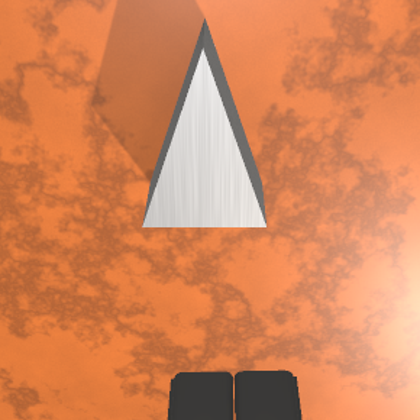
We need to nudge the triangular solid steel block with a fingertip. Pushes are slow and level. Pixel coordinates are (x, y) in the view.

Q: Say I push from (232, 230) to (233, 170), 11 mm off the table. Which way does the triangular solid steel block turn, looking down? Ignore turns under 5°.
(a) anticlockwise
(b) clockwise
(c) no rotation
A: a
